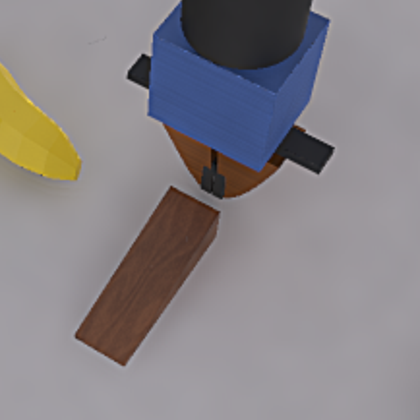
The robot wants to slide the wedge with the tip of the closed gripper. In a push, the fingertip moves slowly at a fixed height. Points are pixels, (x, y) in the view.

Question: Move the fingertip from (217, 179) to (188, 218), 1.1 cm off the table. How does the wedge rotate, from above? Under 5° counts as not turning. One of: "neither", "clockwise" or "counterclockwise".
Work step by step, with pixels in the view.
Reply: In the view, it goes mostly down.
The center of mass is at (159, 261).
The push's line passes through the center of mass.
Pushing down, through the center of mass, slides it with almost no turn.
Answer: neither
